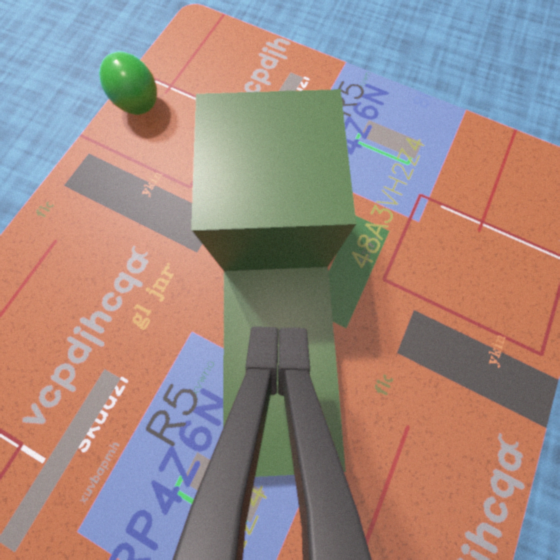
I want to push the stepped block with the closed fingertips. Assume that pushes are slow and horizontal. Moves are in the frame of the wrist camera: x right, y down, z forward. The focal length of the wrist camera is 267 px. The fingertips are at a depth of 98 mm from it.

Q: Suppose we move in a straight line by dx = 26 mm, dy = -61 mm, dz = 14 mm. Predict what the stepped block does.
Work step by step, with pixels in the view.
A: The push goes from [278, 341] to [339, 190].
In the view, it goes mostly up.
The center of mass is at [274, 244]. Projected to the push's height, it's at [274, 224].
The push's line passes right of the center of mass.
Pushing up, right of the center of mass, turns it counterclockwise.
Answer: It slides, and turns counterclockwise by about 15° (seen from above).

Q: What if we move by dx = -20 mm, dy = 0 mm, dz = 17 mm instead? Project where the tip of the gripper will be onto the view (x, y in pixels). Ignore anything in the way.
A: [231, 332]
